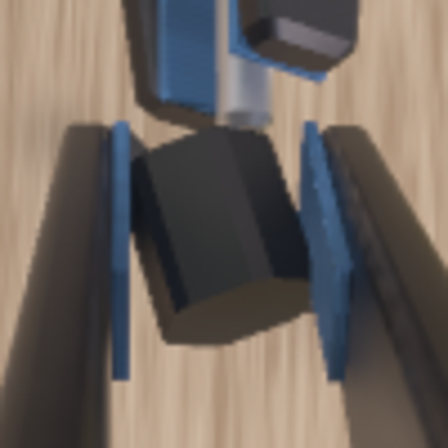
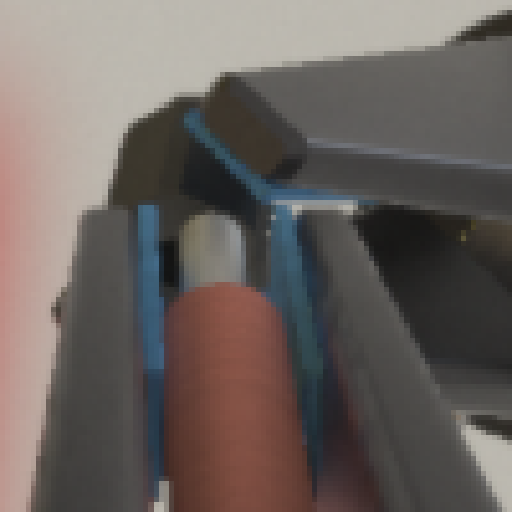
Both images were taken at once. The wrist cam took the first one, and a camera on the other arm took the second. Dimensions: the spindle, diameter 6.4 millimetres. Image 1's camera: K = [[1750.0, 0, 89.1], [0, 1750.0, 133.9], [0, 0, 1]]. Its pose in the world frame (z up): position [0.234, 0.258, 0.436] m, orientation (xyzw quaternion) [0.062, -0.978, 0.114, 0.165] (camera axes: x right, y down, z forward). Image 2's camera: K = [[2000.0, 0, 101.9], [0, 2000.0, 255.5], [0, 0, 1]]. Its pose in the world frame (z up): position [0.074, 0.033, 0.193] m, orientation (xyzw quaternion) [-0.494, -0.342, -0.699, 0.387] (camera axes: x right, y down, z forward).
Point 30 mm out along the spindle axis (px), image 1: (253, 388)
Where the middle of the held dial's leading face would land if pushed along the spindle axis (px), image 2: (179, 280)
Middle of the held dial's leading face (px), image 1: (194, 164)

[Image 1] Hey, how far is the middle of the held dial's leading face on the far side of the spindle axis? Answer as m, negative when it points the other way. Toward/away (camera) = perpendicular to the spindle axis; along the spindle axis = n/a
-0.001
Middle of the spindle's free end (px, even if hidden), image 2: (209, 236)
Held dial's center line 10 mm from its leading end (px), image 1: (219, 243)
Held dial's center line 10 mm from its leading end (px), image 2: (190, 207)
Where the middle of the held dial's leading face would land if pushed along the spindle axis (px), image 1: (193, 131)
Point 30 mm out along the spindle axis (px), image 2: (197, 125)
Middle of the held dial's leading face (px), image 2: (178, 263)
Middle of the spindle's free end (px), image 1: (245, 132)

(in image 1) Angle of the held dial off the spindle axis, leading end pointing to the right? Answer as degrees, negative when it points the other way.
-15
